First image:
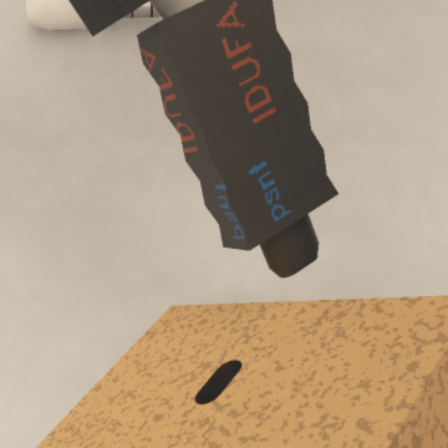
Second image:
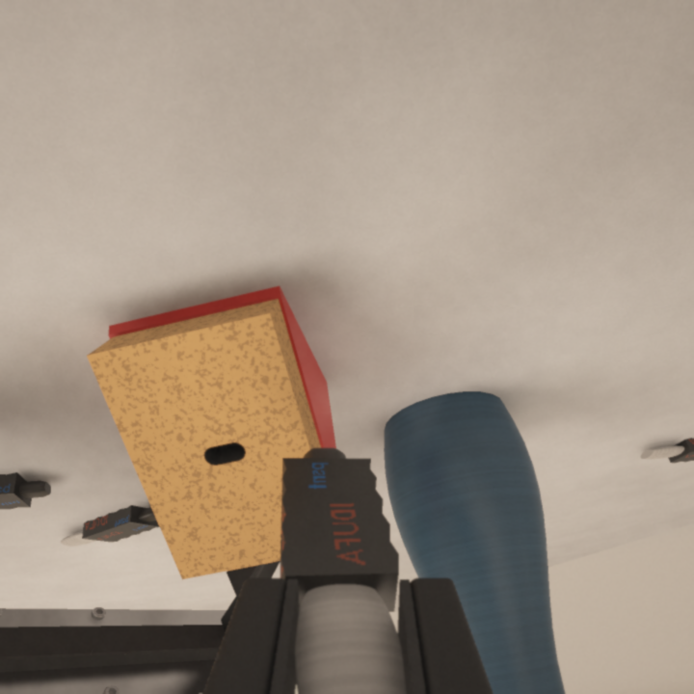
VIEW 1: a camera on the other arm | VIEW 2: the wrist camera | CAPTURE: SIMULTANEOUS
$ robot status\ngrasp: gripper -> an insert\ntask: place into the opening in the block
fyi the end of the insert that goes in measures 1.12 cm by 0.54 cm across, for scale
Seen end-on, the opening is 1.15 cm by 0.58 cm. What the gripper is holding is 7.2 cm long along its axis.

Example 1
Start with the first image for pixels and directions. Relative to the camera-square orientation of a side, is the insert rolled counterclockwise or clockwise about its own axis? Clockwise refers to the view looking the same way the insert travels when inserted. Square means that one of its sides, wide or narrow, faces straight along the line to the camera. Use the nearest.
counterclockwise
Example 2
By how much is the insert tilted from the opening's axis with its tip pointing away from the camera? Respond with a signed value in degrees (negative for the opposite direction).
-3
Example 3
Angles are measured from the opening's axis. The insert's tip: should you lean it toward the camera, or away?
away
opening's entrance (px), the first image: x=218, y=381
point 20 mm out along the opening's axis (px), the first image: x=161, y=292
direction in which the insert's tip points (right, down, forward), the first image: [0.41, 0.83, 0.39]
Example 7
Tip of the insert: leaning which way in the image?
Left
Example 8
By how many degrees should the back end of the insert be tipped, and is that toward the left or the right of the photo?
6°, toward the left.
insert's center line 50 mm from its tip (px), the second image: x=342, y=601
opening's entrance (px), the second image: x=224, y=454
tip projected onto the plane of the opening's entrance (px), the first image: x=309, y=287
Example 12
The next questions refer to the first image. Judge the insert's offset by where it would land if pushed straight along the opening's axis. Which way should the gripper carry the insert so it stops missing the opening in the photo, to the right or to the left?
It should carry it to the left.
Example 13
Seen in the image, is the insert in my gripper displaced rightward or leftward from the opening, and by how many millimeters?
Rightward, 23.0 mm
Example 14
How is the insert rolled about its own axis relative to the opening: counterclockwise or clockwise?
clockwise
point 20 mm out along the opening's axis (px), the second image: x=205, y=497
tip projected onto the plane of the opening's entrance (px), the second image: x=324, y=445
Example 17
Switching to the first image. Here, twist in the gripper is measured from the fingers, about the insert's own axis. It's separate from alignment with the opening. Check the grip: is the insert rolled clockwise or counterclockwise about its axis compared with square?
clockwise
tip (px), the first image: x=298, y=266
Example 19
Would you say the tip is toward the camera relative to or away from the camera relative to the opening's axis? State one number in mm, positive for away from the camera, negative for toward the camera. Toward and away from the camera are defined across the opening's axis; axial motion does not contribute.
14.5
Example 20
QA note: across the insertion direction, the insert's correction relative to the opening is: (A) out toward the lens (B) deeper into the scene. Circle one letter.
A
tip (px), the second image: x=323, y=454
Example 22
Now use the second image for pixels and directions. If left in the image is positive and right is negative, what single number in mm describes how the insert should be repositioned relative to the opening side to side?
+25.3 mm
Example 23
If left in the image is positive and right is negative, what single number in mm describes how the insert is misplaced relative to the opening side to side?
-25.3 mm
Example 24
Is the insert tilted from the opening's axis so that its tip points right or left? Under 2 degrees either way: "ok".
left
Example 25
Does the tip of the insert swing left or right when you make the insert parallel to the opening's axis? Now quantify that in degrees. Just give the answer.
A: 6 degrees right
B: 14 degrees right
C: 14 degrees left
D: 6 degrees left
A
